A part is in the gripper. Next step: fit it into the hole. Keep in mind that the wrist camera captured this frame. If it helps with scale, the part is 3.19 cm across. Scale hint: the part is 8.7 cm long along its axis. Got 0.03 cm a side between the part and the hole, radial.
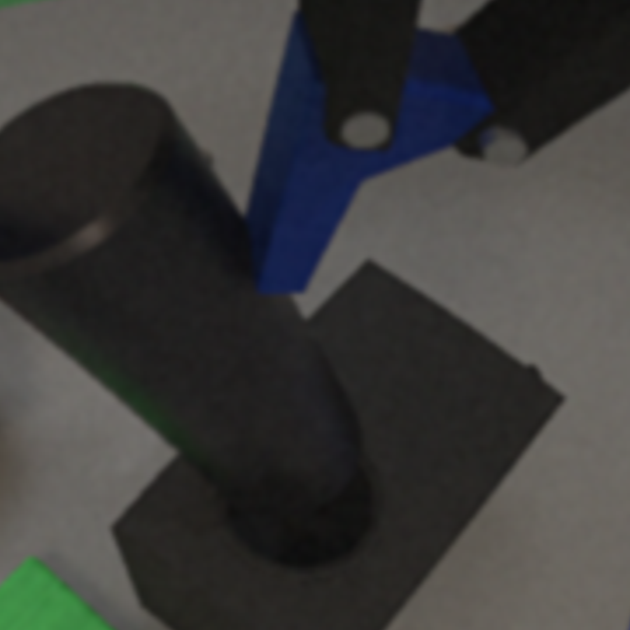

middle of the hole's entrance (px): (300, 493)
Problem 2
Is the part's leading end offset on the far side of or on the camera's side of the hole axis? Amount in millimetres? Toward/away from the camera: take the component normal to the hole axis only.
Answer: far side, 4.0 mm
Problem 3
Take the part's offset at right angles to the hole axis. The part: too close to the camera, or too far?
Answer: Too far
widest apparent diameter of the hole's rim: 152 px
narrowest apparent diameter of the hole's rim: 135 px
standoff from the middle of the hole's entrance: 12.6 mm
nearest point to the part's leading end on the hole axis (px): (305, 469)
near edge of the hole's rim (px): (287, 563)
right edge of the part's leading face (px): (356, 451)
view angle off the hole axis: 24°
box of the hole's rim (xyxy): [224, 427, 375, 564]
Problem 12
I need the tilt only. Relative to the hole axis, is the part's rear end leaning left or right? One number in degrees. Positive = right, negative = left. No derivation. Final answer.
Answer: -21
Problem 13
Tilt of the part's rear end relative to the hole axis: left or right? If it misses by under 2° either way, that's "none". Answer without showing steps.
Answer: left
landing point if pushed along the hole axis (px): (282, 473)
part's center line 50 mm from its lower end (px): (182, 317)
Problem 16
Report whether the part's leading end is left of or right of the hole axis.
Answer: left
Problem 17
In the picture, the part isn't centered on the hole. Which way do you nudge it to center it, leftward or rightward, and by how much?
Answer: Rightward, 4.5 mm
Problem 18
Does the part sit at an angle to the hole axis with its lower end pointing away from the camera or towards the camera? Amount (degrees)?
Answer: away, 5°
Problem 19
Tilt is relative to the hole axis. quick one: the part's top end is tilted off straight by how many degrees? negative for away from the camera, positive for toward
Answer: +5°
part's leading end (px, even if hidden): (286, 448)
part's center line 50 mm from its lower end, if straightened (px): (307, 302)
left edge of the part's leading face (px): (220, 446)
